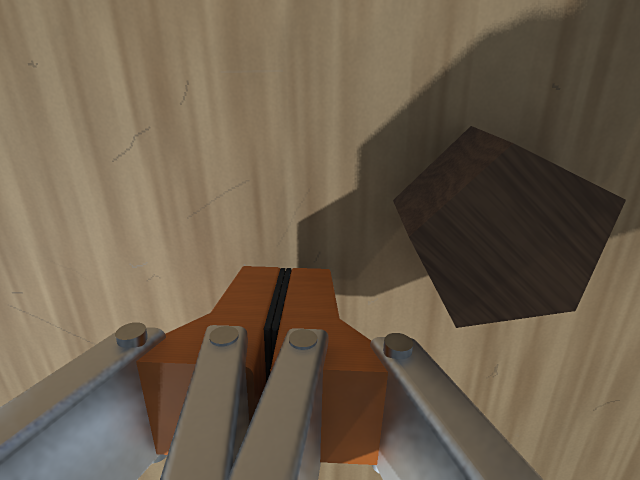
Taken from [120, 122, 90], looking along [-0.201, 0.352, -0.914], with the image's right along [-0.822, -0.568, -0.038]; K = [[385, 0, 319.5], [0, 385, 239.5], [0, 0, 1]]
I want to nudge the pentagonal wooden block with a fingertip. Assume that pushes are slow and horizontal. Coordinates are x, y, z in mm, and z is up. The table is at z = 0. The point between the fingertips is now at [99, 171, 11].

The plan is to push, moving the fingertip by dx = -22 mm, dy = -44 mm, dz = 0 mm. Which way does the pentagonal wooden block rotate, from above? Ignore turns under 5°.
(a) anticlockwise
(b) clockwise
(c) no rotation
b
